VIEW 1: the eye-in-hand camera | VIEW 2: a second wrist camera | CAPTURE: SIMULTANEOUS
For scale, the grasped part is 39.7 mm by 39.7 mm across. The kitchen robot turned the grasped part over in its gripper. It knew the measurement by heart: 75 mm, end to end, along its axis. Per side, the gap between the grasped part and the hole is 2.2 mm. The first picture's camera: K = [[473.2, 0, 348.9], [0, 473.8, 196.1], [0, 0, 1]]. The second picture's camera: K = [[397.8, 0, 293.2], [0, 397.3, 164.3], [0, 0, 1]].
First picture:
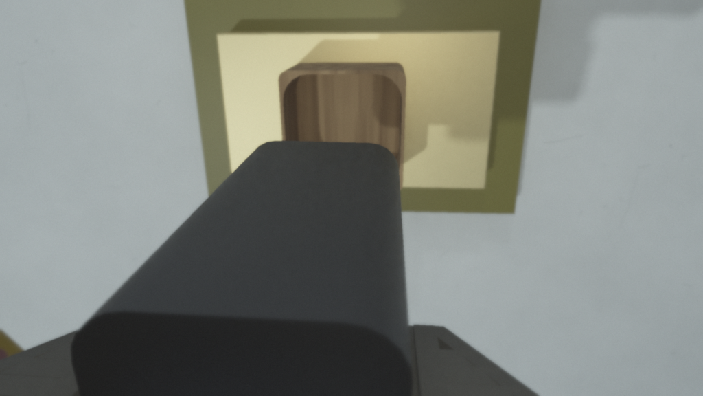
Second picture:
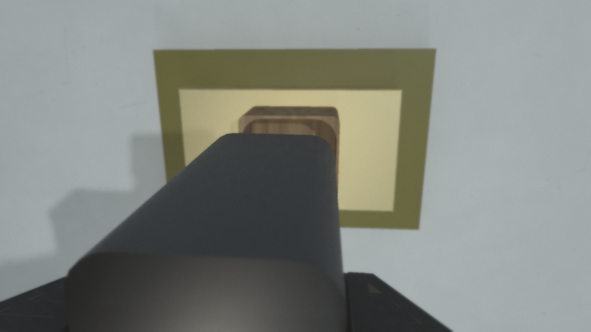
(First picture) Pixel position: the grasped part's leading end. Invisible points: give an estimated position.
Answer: [323, 213]

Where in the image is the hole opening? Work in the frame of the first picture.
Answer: [342, 134]

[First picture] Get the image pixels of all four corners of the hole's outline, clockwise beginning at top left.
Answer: [281, 74], [402, 74], [399, 189], [288, 187]

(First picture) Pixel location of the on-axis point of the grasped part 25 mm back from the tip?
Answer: [309, 257]

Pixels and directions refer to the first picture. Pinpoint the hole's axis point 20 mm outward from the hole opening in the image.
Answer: [337, 147]

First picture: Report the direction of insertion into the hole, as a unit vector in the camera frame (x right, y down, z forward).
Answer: [0.08, -0.36, 0.93]

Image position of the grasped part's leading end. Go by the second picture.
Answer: [272, 193]

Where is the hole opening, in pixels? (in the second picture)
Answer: [288, 165]

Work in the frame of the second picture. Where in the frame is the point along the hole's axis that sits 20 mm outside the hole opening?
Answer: [284, 178]

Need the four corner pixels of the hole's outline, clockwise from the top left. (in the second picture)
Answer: [240, 118], [337, 119], [334, 209], [244, 207]

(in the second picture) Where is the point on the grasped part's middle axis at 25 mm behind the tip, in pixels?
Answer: [260, 226]

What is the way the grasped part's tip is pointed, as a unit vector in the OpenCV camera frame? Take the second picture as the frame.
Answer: [0.08, -0.29, 0.95]

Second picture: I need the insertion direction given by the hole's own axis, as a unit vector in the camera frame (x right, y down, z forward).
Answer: [0.08, -0.29, 0.95]

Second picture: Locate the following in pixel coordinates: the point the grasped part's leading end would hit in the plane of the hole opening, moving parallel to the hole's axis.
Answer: [288, 148]

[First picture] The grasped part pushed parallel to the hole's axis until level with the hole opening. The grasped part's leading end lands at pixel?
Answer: [343, 154]

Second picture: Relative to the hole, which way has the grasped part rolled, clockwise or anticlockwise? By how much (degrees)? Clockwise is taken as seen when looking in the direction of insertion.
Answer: 1 degree clockwise

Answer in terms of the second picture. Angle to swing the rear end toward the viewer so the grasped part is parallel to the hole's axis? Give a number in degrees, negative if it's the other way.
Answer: 0

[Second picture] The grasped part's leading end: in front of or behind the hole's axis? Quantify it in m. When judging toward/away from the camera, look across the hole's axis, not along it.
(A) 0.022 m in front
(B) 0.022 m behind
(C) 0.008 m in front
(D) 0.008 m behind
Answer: C

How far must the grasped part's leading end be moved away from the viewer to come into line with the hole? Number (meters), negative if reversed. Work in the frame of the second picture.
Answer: 0.008
